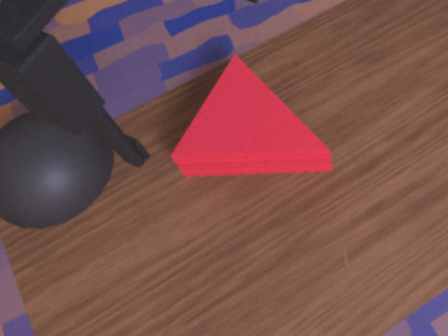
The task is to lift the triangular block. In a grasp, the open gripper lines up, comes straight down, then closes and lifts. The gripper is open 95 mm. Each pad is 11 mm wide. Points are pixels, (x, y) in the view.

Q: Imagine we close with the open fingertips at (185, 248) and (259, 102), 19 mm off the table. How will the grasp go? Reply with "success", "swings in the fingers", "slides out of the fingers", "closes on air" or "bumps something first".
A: bumps something first
